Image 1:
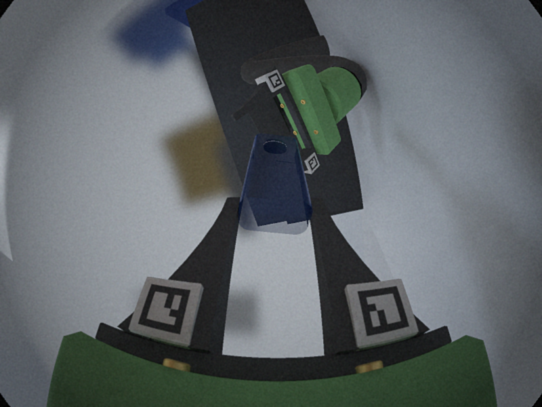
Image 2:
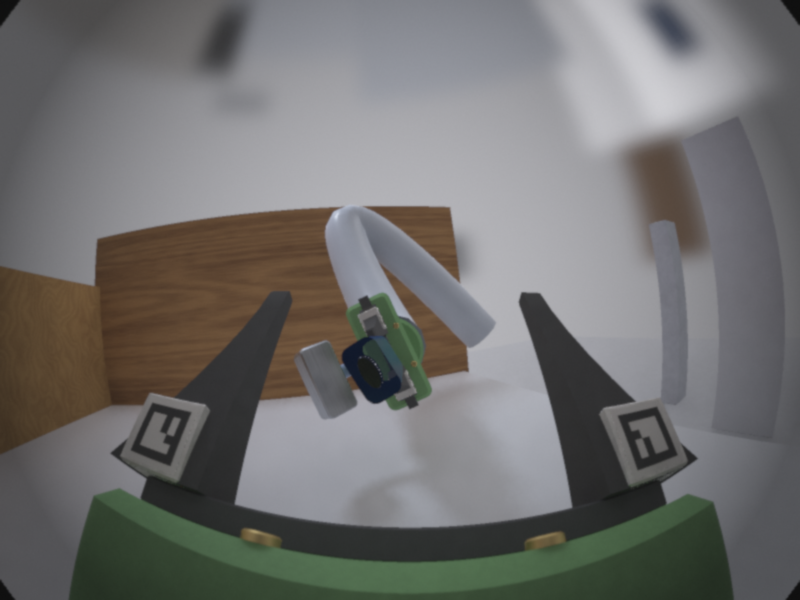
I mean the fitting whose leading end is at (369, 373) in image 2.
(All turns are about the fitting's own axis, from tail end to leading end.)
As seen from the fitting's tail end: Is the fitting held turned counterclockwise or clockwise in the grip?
clockwise
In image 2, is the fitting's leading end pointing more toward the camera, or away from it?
toward
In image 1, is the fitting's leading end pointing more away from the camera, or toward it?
away
